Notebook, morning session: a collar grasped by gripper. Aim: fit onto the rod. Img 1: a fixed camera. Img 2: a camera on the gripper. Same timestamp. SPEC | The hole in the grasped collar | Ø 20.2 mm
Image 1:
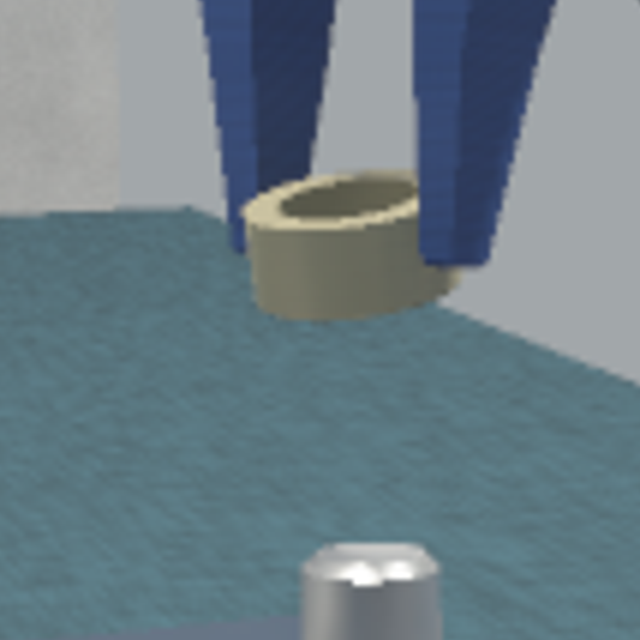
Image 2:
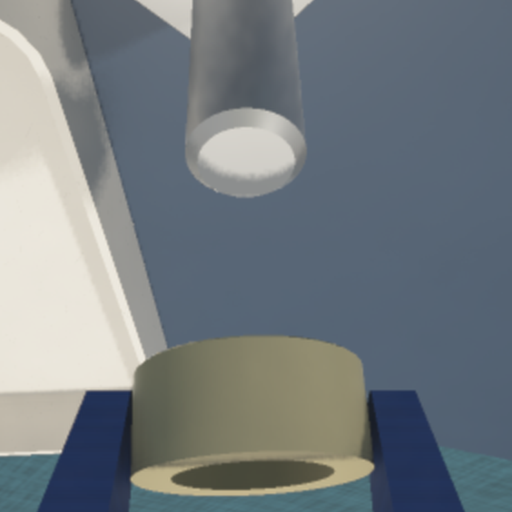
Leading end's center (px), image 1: (359, 288)
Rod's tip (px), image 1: (370, 553)
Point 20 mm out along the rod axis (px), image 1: (368, 412)
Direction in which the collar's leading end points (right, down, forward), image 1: [0.14, 0.96, 0.22]
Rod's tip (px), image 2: (246, 164)
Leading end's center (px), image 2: (248, 374)
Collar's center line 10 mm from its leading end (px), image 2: (251, 451)
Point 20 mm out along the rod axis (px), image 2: (248, 263)
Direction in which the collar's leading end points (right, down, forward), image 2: [-0.05, -0.90, 0.43]
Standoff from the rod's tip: 37.5 mm
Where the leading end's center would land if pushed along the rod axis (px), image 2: (243, 168)
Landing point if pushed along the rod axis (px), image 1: (364, 553)
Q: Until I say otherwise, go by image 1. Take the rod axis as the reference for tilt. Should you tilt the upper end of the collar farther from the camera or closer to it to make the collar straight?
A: farther
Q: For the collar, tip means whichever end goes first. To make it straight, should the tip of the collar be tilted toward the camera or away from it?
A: The tip should be tilted 10° toward the camera.
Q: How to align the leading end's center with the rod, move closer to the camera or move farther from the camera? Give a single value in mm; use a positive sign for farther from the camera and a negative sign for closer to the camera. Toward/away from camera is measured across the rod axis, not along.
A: +0.5
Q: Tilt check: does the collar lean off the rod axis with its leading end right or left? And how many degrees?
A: Right, 6°
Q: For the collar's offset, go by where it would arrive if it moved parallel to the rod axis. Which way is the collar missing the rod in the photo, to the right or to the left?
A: It's missing it to the left.
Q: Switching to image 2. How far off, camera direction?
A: 1.0 mm too far from the camera.
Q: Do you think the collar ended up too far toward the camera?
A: No
